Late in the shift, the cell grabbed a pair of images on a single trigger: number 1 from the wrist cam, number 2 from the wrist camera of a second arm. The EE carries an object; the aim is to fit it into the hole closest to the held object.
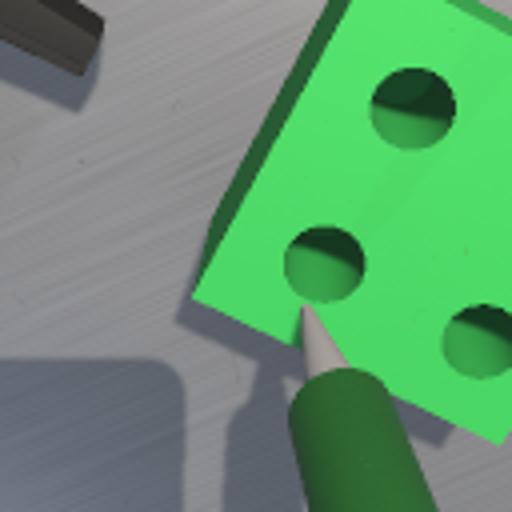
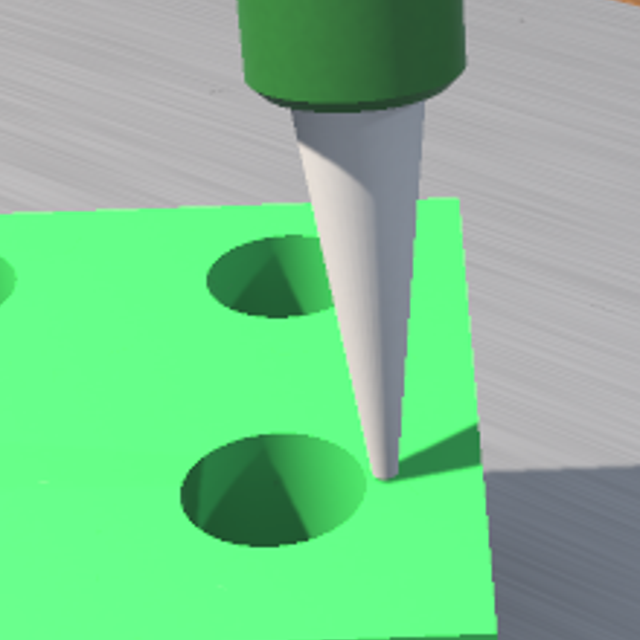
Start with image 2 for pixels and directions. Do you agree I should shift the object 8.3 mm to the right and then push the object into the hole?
No. That move goes the wrong way. Swing the object's tail end 10° nearer to the camera, pivoting on its tip. Move the object 8.3 mm to the left. Then push it straight in.
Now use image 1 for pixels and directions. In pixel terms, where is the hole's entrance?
(324, 264)
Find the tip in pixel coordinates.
(306, 308)
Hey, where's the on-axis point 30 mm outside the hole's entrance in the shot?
(327, 351)
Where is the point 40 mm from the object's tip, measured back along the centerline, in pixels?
(353, 455)
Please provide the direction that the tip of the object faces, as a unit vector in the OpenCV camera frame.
[-0.16, -0.29, 0.95]
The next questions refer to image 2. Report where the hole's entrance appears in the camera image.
(273, 487)
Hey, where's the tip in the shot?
(385, 472)
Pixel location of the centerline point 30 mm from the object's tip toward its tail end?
(356, 82)
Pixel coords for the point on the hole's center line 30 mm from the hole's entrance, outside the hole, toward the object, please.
(240, 124)
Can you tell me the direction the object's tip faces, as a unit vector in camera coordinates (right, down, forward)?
[0.05, 0.90, 0.43]
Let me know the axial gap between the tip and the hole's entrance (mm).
0.3 mm
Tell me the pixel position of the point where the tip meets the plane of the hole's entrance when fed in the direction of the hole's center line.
(385, 476)
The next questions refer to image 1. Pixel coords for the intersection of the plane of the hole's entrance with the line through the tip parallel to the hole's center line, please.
(306, 307)
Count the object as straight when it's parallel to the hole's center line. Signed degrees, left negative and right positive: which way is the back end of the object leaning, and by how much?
+9°
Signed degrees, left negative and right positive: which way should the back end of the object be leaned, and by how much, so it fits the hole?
-9°
